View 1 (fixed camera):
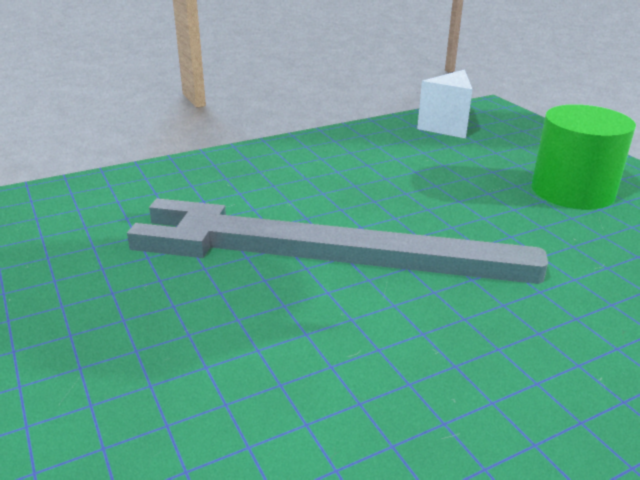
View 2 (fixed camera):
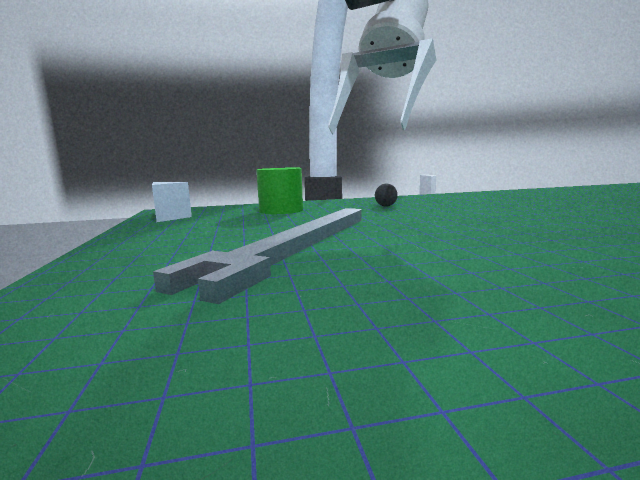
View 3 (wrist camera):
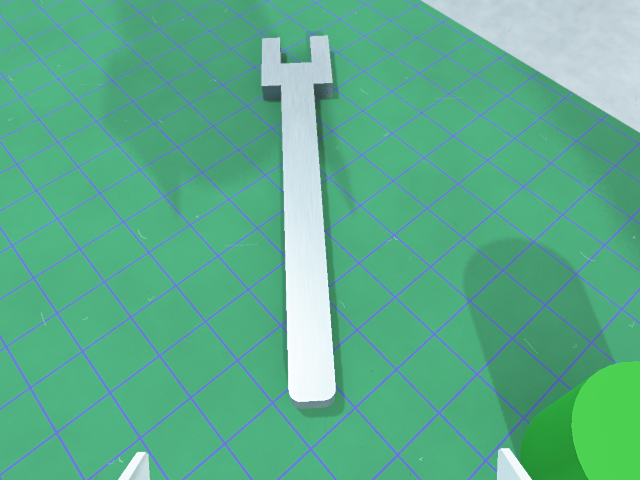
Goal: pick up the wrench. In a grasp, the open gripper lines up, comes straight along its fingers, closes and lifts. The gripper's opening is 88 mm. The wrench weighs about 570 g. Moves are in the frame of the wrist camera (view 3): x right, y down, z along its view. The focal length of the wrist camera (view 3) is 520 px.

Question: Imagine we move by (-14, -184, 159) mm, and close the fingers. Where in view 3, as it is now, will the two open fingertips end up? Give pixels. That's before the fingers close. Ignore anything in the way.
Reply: (218, 18) and (375, 16)

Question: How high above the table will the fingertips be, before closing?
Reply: 63 mm

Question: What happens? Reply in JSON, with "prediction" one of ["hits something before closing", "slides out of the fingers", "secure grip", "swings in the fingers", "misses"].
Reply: {"prediction": "misses"}

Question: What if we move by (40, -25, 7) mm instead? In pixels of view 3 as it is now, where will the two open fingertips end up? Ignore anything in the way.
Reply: (307, 372) and (638, 368)

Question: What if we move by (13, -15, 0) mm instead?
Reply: (201, 418) and (548, 414)

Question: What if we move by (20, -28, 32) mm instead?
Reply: (247, 341) and (527, 338)

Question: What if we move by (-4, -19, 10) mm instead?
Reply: (148, 391) and (471, 388)

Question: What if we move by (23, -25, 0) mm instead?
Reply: (240, 378) and (588, 374)

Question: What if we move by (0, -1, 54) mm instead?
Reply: (199, 404) and (445, 402)
